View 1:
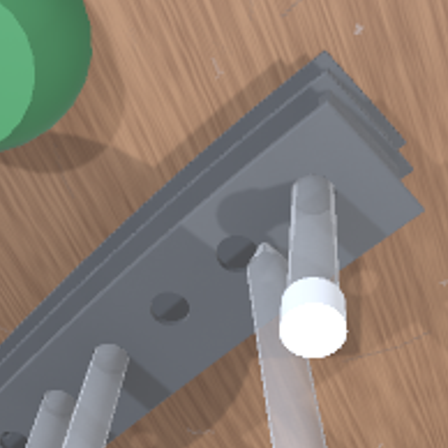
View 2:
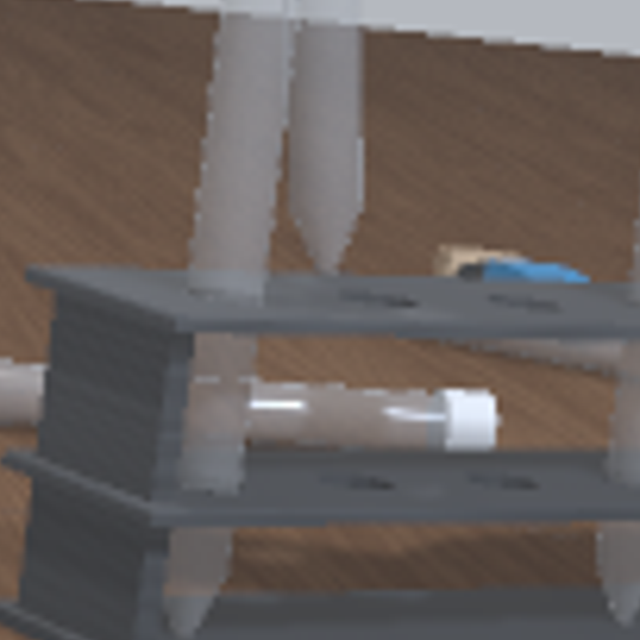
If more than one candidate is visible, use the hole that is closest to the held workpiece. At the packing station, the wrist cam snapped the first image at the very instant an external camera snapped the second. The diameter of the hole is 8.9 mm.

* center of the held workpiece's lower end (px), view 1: [264, 246]
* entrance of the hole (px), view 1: [237, 254]
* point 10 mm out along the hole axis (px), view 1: [233, 279]
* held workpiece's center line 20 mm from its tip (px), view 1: [275, 312]
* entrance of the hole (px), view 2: [378, 299]
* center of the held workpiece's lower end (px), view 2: [326, 271]
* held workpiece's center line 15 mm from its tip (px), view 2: [324, 135]
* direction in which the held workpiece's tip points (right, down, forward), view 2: [0.01, 1.00, -0.08]
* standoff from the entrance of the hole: 3 mm
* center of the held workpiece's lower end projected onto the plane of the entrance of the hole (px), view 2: [323, 296]
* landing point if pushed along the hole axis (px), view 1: [265, 240]
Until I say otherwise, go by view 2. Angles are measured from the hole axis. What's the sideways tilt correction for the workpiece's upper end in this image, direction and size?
Right, 8°
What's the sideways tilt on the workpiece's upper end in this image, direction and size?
Left, 8°
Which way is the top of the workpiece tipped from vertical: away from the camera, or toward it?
away
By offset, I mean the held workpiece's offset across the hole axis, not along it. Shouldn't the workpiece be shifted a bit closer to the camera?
No
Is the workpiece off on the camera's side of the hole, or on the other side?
the camera's side
